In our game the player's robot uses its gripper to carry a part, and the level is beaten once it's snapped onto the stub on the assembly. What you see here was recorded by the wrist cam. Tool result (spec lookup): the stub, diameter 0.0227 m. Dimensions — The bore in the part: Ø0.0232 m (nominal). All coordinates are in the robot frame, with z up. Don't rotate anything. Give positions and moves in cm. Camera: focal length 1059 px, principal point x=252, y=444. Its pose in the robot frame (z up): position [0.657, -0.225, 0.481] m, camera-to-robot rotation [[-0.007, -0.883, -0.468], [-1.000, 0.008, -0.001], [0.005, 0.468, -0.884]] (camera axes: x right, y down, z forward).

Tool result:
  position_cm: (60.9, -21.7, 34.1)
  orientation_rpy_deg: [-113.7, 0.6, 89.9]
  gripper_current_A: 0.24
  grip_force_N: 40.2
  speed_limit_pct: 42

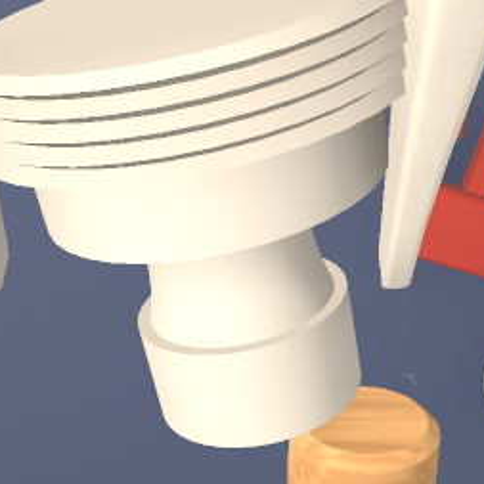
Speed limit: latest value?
42%
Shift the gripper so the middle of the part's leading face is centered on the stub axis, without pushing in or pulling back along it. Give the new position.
(60.9, -23.2, 34.5)
